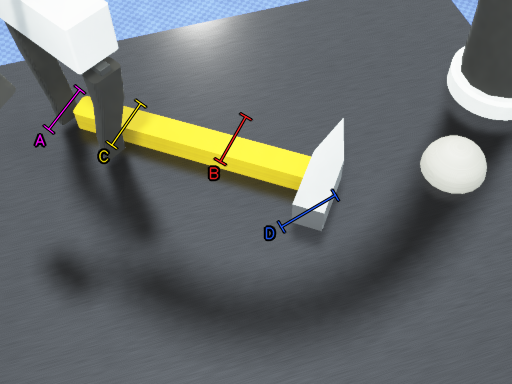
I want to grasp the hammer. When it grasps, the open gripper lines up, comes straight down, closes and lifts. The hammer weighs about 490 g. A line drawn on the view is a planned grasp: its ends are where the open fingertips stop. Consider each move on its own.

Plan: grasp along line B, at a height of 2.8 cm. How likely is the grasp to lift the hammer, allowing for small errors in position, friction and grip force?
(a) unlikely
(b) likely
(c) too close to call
a

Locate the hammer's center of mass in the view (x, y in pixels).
(304, 174)

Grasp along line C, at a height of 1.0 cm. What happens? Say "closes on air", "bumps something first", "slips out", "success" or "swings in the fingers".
swings in the fingers
